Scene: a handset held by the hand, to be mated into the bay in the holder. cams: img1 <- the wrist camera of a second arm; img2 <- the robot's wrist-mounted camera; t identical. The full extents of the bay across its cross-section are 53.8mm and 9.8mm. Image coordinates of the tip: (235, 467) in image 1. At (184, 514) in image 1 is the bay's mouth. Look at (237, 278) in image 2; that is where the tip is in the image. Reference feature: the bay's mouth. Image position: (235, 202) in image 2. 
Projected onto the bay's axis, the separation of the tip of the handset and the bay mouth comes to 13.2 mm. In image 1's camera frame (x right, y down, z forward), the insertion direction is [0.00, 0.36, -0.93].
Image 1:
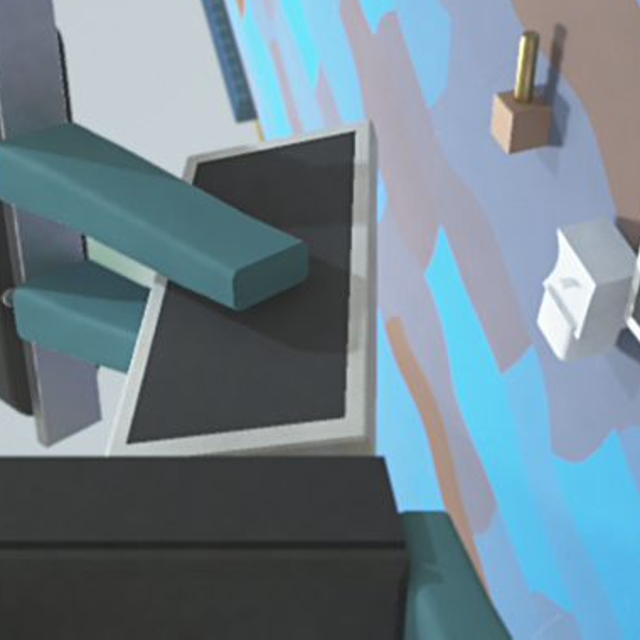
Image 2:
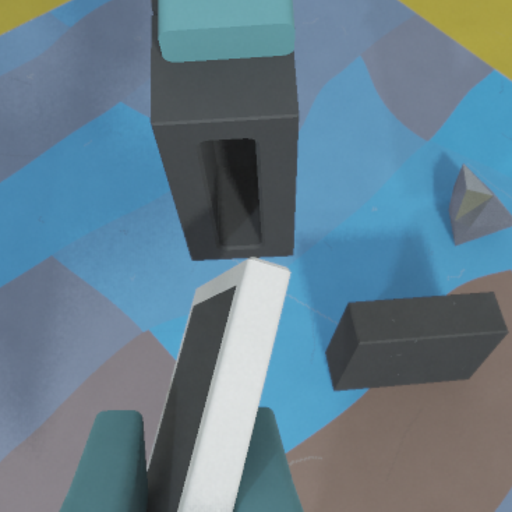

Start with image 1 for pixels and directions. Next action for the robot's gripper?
Tilt the handset's tail end 6° left and 18° away from the camera, pivoting on its tip. Twist it 17° counterclockwise, as seen from its tail end. Shift the handset 9.0 mm left and 0.8 mm away from the camera. Then guide it straight in.
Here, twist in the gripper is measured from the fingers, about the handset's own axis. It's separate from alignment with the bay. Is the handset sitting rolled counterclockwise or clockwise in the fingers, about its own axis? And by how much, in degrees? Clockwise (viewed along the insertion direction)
Clockwise, 13°
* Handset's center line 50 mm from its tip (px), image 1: (260, 288)
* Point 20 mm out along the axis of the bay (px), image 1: (188, 448)
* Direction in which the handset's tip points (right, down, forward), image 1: [-0.12, 0.61, -0.78]
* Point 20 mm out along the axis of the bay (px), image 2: (239, 298)
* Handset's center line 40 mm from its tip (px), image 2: (184, 480)
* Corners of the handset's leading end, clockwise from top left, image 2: (199, 287), (251, 256), (288, 267), (227, 295)
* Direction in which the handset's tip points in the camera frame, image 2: [0.26, -0.92, 0.30]
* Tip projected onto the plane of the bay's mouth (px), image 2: (235, 219)
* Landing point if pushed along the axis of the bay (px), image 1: (235, 512)
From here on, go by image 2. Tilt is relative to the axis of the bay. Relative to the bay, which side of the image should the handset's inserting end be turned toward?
Left
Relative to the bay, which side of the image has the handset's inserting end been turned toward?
Right
